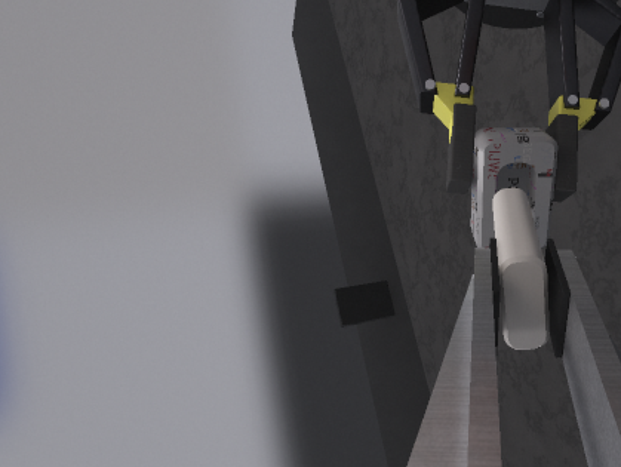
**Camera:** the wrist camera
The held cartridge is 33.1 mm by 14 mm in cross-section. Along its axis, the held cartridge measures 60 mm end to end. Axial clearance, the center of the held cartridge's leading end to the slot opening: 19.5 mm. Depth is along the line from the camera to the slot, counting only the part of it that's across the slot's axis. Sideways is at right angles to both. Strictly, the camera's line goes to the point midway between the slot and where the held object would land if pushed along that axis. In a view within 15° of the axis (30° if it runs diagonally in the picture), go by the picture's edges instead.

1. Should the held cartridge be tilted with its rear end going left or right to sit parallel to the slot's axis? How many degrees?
Right, 7 degrees
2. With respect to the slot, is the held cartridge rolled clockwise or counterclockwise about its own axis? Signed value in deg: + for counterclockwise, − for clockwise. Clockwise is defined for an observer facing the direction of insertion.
7
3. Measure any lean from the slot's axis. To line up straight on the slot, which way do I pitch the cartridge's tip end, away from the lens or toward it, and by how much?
Toward the lens, 4°
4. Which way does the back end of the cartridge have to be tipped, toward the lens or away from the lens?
Away from the lens
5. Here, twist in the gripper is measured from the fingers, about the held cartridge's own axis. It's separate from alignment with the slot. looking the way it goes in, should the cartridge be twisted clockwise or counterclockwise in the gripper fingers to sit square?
clockwise
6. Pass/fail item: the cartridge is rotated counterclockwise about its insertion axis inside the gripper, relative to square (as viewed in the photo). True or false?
True
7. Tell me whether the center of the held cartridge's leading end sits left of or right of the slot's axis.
Left
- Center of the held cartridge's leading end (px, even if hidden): (511, 225)
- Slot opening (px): (515, 203)
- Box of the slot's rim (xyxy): [494, 162, 537, 241]
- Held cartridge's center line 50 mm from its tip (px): (522, 290)
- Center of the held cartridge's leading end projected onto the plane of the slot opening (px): (502, 207)
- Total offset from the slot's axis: 5.9 mm
